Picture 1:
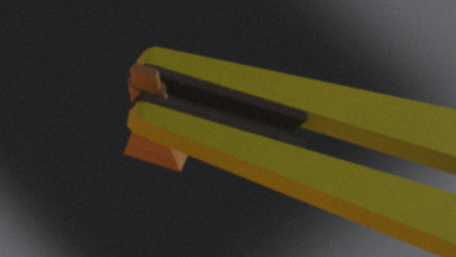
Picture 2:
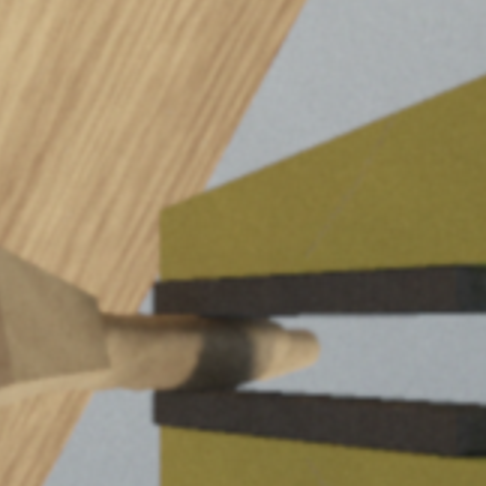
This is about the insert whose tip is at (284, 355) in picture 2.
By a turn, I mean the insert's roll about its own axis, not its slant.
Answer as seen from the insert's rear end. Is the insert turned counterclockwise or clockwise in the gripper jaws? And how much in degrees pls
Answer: counterclockwise, 16°
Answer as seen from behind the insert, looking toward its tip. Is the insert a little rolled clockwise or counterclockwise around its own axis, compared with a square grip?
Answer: counterclockwise
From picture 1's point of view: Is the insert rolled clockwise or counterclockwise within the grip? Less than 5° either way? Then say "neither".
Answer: clockwise
